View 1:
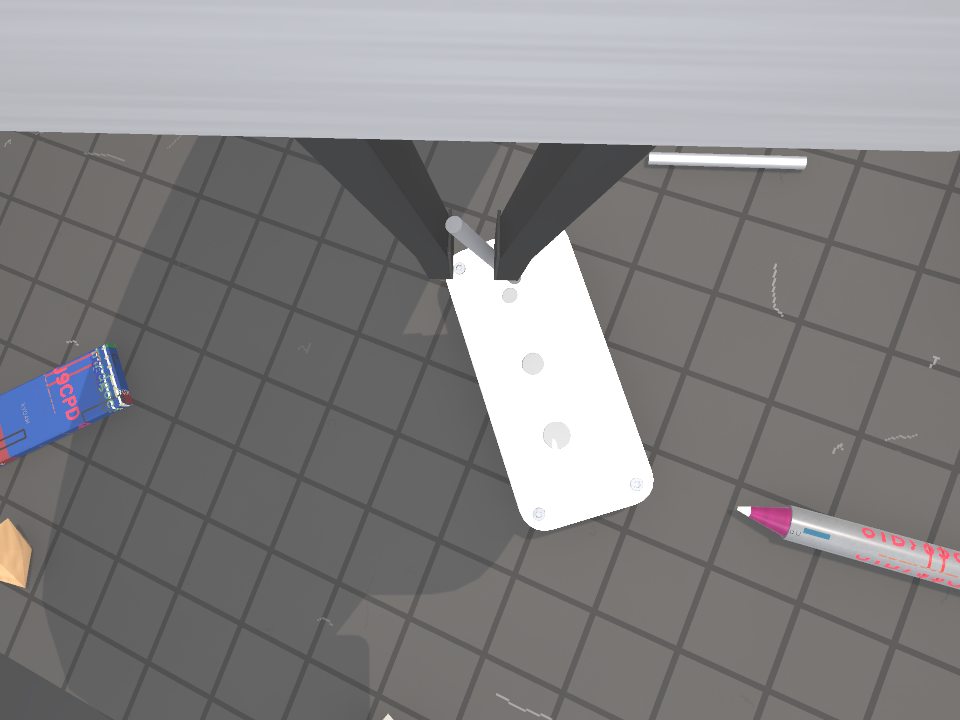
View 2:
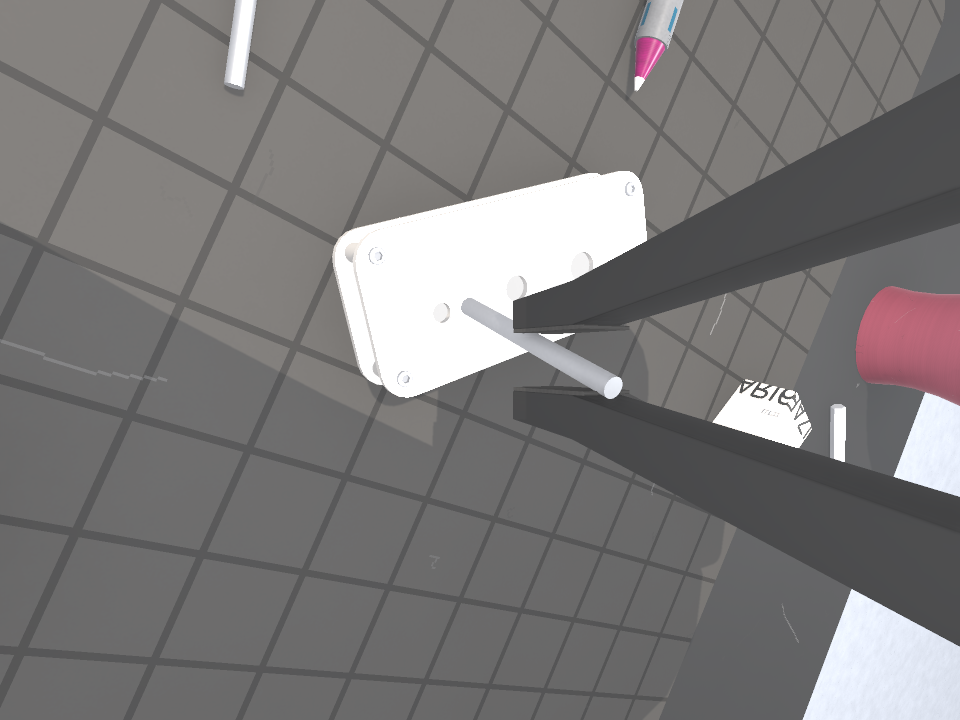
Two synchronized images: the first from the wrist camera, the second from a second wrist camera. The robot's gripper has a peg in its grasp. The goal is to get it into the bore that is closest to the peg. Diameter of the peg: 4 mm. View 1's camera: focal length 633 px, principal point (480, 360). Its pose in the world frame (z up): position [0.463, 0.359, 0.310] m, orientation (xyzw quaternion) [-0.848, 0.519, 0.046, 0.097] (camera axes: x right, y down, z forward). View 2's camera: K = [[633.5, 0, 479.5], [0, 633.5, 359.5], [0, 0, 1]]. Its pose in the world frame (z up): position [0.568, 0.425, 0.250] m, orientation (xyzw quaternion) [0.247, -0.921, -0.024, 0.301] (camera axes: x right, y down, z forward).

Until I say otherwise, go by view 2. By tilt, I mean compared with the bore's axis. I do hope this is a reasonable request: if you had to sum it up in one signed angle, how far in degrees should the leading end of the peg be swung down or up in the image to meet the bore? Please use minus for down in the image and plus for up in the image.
-9°
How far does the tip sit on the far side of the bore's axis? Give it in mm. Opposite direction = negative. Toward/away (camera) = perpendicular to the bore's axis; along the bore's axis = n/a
-2.4
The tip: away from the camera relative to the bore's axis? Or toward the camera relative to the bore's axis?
Toward
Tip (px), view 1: (514, 277)
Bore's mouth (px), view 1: (509, 295)
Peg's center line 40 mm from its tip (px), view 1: (467, 236)
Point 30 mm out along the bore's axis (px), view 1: (495, 271)
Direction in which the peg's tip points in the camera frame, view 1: [0.33, 0.12, 0.93]
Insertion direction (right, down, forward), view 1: [0.18, 0.12, 0.98]
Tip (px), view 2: (468, 306)
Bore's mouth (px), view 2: (442, 313)
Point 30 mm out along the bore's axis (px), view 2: (512, 331)
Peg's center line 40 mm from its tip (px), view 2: (580, 369)
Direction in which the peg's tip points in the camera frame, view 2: [-0.51, -0.35, 0.79]
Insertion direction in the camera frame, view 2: [-0.54, -0.19, 0.82]
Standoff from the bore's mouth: 14.7 mm
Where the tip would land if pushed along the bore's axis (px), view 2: (437, 298)
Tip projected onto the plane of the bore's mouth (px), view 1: (520, 289)
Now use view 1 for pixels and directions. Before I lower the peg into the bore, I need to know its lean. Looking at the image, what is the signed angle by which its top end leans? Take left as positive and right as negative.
9°
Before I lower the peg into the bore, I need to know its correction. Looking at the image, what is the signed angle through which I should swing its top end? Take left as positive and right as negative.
-9°
